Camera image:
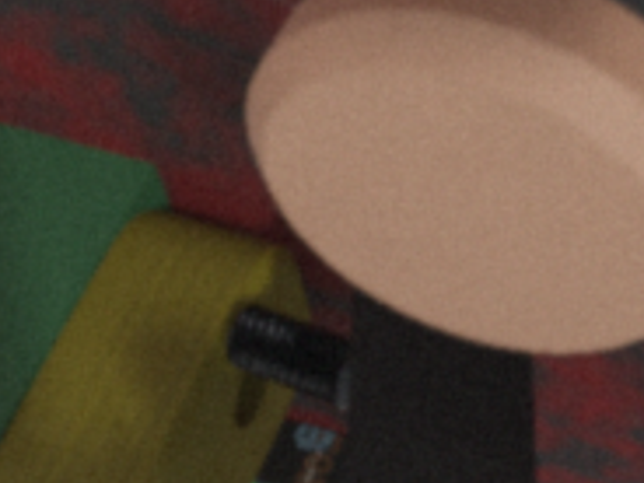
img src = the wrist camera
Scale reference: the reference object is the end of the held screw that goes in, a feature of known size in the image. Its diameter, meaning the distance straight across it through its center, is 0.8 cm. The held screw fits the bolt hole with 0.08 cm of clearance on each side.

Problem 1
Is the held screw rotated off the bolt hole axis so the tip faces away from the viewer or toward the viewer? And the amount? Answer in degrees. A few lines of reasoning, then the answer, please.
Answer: If it were straight, the held screw would be seen about 69° from end-on
It's seen about 63° from end-on
Its back end leans 69 - 63 = 6° toward the viewer, so its tip points away from the viewer
Answer: 6° away
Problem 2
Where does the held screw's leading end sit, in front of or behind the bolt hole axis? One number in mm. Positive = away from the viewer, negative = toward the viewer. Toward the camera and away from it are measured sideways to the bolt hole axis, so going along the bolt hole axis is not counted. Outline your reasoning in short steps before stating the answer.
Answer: Tip at x=243, y=334, bolt hole at x=252, y=393
Gap along the axis ≈ 0.5 mm
Pushed straight in, it lands at x=239, y=333
Its miss has a component of 31.0 px toward the viewer
Scale that way ≈ 2.91 px/mm
Offset = 31.0 / 2.91 = 10.7 mm
Answer: -10.7
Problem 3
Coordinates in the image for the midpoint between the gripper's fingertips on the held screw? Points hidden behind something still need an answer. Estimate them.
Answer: x=439, y=350
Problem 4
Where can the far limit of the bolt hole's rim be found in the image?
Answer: x=264, y=396
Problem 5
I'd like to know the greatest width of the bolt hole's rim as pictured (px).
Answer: 76
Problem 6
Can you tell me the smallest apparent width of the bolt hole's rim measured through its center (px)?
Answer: 26
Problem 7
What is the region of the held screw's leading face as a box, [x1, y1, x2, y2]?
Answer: [224, 303, 261, 365]
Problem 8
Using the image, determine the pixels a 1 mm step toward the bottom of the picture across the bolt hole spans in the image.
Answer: 8.0
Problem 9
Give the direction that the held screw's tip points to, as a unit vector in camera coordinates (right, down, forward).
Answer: [-0.91, -0.31, 0.27]
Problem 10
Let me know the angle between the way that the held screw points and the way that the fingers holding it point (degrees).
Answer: 66
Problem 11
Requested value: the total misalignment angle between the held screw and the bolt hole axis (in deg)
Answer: 6
